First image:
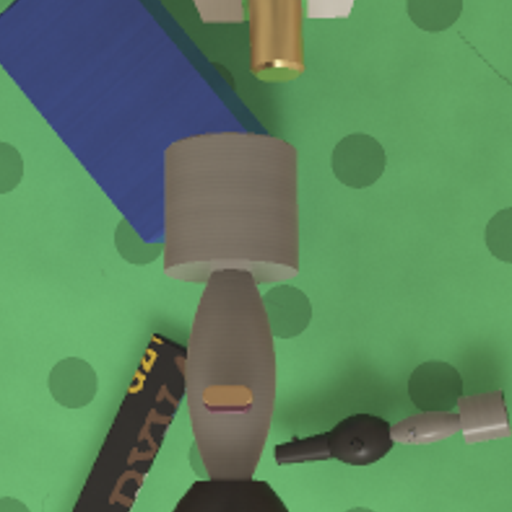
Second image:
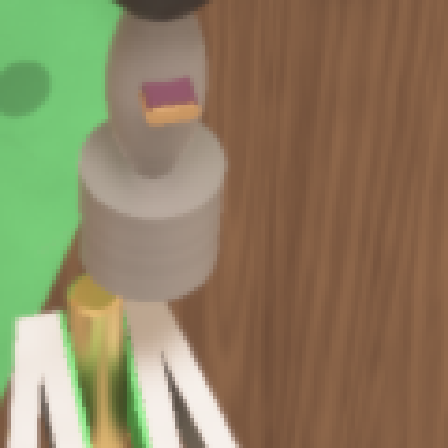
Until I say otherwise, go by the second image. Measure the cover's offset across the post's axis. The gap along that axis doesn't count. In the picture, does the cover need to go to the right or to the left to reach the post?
It needs to go to the left.
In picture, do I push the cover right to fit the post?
No
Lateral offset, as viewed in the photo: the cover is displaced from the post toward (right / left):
Right
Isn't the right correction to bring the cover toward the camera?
No
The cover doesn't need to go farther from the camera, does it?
Yes, it does.
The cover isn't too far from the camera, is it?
No, it isn't.
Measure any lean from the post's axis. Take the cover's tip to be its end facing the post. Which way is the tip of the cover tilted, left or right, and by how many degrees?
Left, 2 degrees
